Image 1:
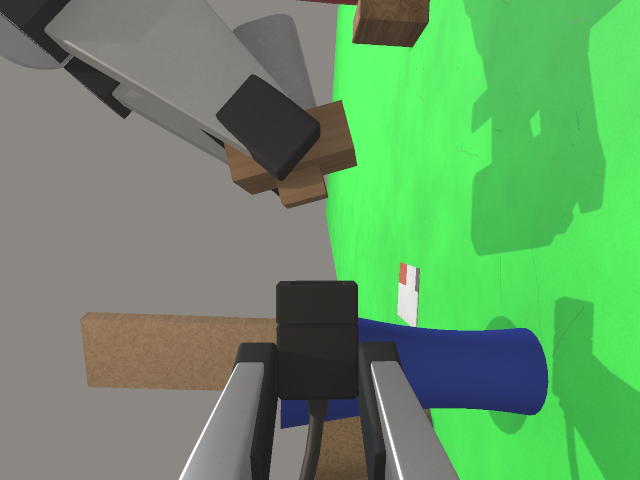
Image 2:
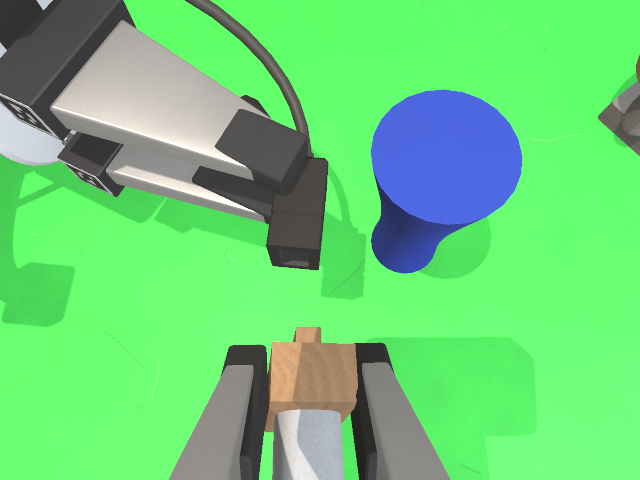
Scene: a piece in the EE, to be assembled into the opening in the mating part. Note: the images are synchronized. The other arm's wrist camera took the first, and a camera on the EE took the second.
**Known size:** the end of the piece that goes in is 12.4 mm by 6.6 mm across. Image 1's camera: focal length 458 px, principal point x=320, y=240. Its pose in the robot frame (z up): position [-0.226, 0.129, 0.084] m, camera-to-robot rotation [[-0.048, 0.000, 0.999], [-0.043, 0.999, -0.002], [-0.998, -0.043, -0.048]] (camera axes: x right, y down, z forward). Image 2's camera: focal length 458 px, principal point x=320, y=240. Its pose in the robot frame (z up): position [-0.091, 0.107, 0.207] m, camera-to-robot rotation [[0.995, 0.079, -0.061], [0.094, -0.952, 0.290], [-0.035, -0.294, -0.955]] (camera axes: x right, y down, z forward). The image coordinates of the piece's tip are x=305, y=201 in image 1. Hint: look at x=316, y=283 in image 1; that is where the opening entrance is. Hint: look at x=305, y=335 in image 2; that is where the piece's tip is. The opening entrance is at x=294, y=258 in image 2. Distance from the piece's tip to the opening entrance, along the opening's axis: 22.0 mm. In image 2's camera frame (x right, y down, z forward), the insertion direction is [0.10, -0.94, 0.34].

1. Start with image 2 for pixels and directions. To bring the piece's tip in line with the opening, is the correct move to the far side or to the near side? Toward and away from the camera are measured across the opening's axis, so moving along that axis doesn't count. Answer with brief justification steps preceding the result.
Image 2: leading end at x=305, y=335, opening at x=294, y=258
Image 1: leading end at x=305, y=201, opening at x=316, y=283
Let g be the gap along the axis, d the offset away from image 2's camera, and s the offset to the right in image 2
s ≈ 5.7 mm
In image 2 it looks 20.0 mm out along the axis: 0.96 g + 0.29 d - 0.01 s = 20.0
In image 1 it looks -2.8 mm across the axis (right is positive): 1.0 d + 0.06 s = -2.8
Solving: g = 21.8 mm, d = -3.1 mm
Final answer: Far side
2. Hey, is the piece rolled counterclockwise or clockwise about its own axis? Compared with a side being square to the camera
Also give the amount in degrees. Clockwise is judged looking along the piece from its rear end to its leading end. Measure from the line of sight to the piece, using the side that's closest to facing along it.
Clockwise, 7°
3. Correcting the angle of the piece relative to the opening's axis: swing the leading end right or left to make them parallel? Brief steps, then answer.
Leading end at x=305, y=335
30 mm back along its center line: x=306, y=458
If it were straight, that would be at x=293, y=458
The difference has a component of 12.7 px right
At about 4.19 px/mm, that's 12.7 / 4.19 = 3.0 mm
Its rear end leans asin(3.0 / 30) = 6° that way, so its leading end points left
Final answer: Right
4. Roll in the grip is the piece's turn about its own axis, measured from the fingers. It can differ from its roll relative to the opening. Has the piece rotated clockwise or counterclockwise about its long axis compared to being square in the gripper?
Clockwise
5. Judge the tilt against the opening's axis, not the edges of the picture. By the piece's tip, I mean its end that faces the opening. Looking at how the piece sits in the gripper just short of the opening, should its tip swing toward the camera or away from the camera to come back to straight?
Its tip should swing 14° toward the camera.
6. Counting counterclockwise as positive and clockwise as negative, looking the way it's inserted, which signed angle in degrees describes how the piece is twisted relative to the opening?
-7°
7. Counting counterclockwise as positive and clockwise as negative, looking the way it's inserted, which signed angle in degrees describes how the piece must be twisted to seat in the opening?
7°
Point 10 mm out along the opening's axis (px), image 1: x=316, y=245
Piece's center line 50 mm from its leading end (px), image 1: x=264, y=36
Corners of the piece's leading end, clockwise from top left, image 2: x=296, y=326, x=320, y=326, x=314, y=343, x=292, y=342
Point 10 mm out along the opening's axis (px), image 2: x=290, y=292
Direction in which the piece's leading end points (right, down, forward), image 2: [-0.02, -0.84, 0.55]
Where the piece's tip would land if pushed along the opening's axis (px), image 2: x=314, y=257
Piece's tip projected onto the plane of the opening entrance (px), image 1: x=306, y=281
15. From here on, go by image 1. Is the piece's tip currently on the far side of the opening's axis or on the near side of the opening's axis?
Far side
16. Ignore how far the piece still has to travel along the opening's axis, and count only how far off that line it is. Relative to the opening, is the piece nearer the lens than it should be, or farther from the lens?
Farther
